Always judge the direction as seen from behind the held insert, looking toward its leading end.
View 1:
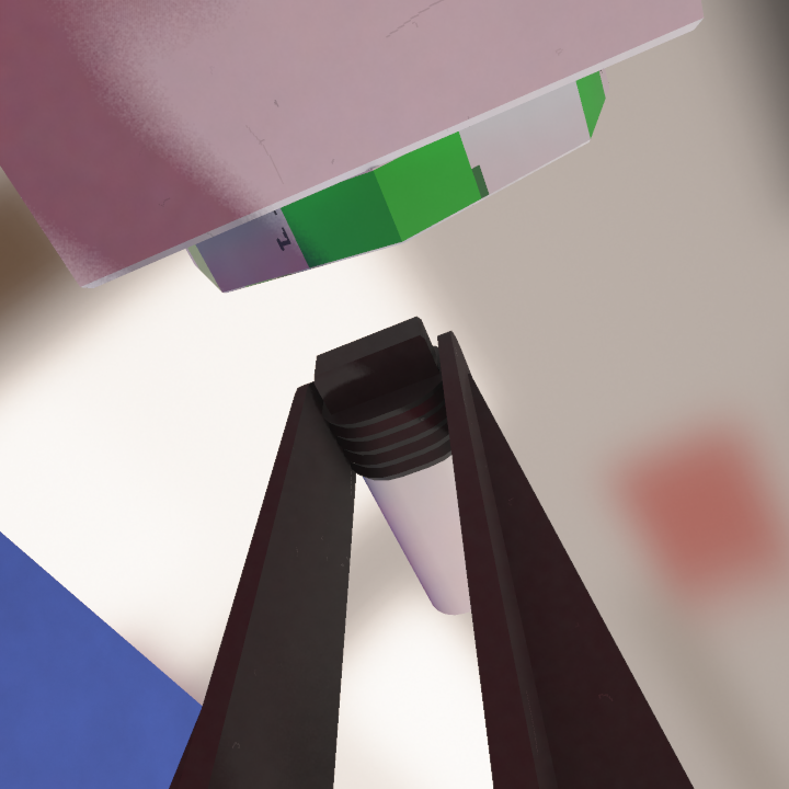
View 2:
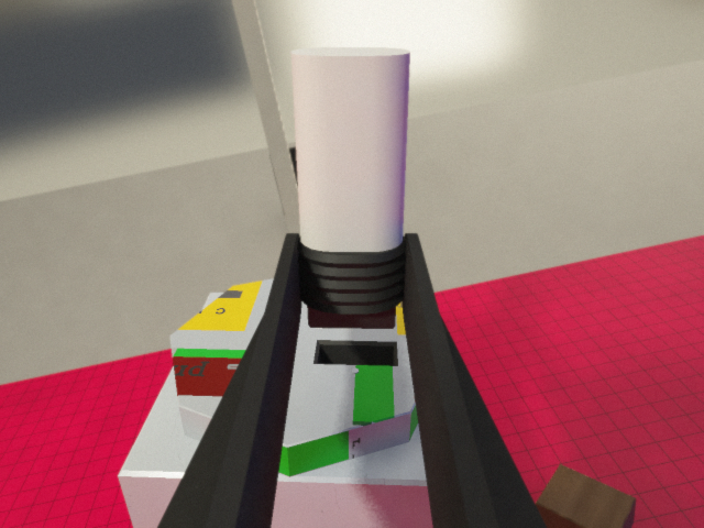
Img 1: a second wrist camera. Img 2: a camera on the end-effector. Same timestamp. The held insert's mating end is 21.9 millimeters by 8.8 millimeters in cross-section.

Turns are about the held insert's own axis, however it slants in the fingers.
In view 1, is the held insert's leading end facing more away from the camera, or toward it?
toward
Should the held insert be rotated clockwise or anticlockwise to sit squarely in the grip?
anticlockwise
